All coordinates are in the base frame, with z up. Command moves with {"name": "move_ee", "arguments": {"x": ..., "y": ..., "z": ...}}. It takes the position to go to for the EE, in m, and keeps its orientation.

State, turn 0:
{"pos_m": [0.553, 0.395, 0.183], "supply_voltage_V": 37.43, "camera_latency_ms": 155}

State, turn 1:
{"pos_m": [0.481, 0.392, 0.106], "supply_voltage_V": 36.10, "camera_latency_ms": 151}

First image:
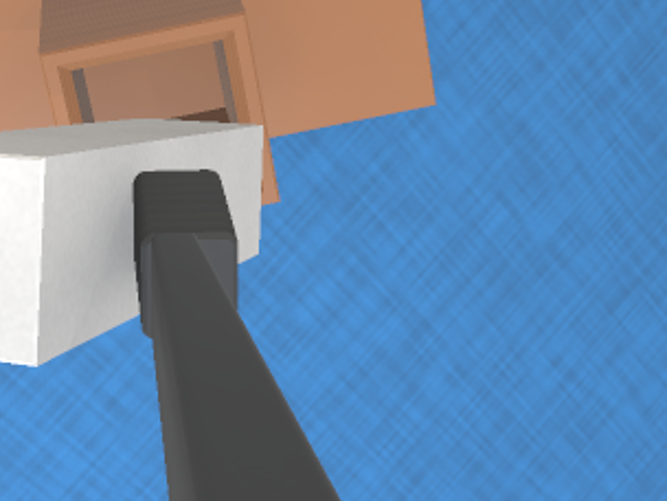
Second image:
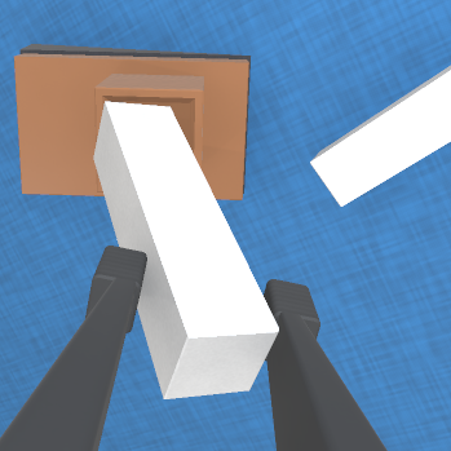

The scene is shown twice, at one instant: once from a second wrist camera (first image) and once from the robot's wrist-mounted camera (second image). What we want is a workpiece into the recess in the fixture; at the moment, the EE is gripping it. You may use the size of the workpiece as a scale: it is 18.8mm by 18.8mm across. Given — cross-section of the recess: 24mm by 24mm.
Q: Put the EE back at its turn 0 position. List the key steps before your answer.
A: Now at [0.481, 0.392, 0.106]
Move by [0.072, 0.003, 0.077]
x: 0.481 + 0.072 = 0.553
y: 0.392 + 0.003 = 0.395
z: 0.106 + 0.077 = 0.183
Answer: {"name": "move_ee", "arguments": {"x": 0.553, "y": 0.395, "z": 0.183}}
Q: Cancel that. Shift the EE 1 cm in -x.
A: {"name": "move_ee", "arguments": {"x": 0.471, "y": 0.392, "z": 0.106}}
